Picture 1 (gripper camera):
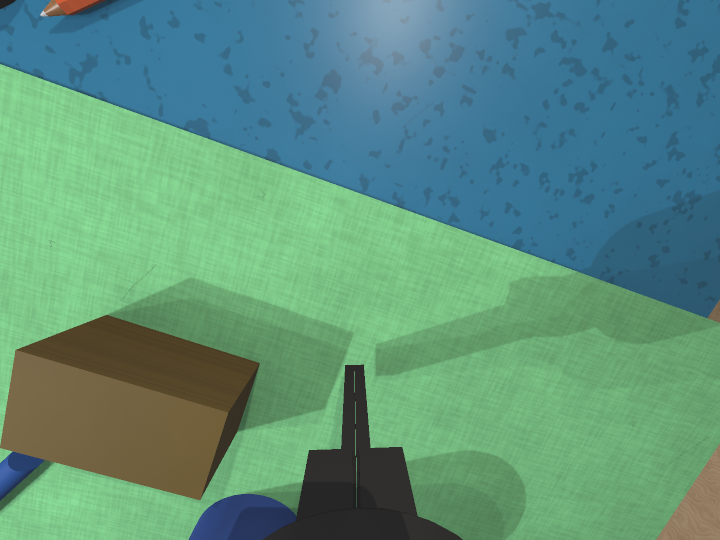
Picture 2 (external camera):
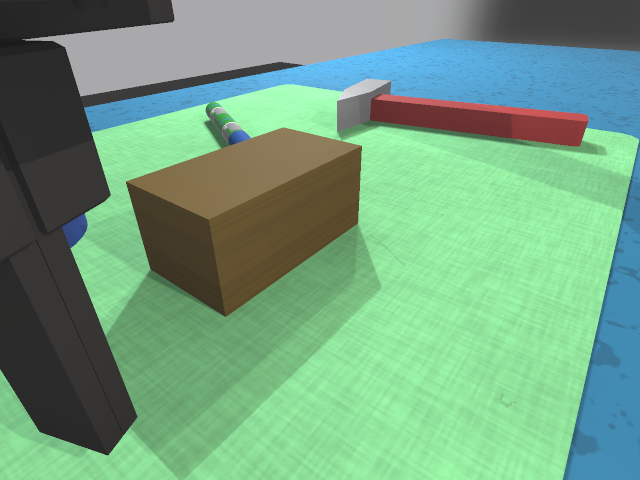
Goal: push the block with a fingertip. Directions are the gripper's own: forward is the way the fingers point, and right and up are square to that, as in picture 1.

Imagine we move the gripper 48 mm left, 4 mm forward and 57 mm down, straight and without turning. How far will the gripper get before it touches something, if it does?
All the way
